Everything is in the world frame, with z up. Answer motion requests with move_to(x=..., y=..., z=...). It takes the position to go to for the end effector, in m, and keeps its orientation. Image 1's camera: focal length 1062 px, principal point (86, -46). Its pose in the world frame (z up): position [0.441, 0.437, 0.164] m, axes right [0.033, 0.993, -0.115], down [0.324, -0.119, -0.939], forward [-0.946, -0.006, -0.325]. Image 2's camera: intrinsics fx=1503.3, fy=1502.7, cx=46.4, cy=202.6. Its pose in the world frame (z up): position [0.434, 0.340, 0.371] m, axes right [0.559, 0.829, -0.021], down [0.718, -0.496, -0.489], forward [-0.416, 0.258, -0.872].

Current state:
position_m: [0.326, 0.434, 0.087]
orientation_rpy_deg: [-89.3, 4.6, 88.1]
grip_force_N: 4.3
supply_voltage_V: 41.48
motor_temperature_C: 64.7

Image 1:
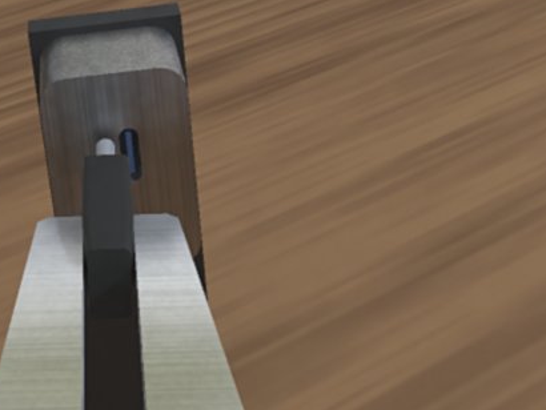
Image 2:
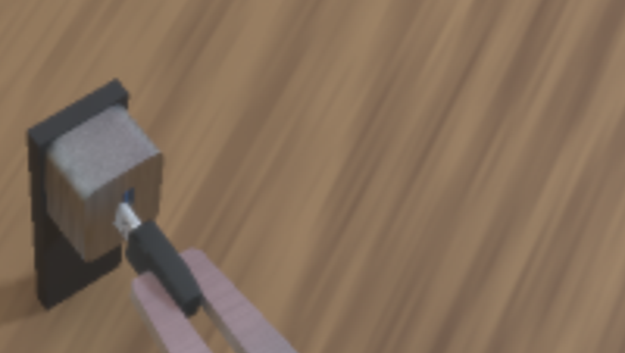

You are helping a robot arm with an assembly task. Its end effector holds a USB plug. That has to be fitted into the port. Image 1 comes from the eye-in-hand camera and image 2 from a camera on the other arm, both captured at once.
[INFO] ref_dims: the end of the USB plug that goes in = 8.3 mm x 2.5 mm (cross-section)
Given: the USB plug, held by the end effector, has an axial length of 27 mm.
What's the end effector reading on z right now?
0.087 m

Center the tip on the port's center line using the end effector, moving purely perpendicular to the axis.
move_to(x=0.326, y=0.438, z=0.087)

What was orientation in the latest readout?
[-89.3, 4.6, 88.1]

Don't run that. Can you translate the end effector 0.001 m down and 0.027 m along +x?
move_to(x=0.353, y=0.434, z=0.086)
